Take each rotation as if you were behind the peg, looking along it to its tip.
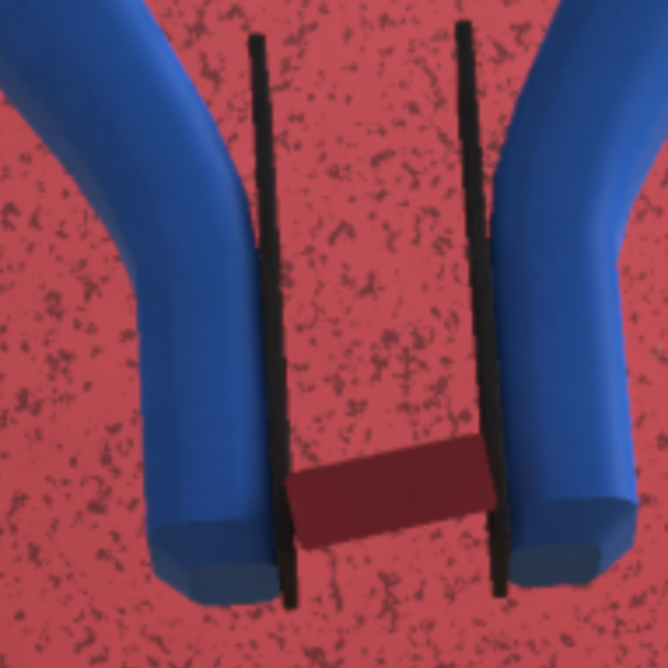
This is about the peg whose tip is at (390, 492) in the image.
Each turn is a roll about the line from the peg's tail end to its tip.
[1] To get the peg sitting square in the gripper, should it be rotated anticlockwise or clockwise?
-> anticlockwise
